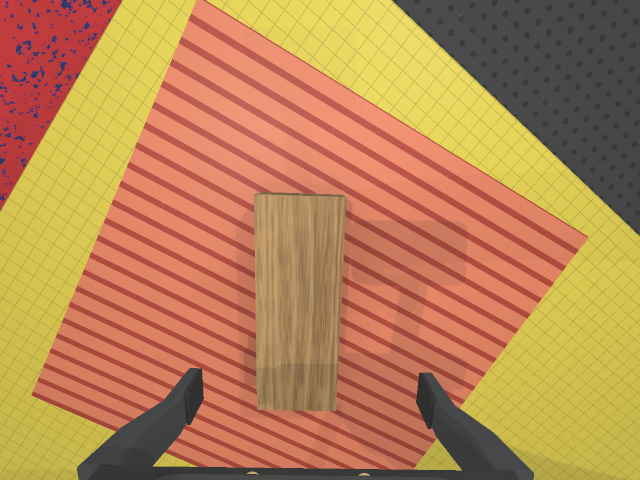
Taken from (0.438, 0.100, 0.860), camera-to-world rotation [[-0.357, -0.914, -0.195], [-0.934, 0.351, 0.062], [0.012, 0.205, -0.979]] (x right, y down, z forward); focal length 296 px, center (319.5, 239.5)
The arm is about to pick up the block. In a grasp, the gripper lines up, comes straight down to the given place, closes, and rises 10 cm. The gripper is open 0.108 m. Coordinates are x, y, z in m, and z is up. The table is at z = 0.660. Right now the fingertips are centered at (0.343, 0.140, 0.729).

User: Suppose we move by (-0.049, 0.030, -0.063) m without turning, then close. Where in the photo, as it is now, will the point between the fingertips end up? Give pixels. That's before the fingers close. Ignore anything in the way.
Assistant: (298, 393)

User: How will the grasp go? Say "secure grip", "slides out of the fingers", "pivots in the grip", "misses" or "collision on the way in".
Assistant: secure grip

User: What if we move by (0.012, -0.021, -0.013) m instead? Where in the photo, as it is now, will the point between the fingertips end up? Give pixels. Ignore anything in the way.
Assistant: (340, 337)

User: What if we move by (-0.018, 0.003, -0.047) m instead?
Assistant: (317, 360)

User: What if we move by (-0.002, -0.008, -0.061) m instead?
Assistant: (324, 325)

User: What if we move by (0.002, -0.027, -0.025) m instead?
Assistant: (352, 338)
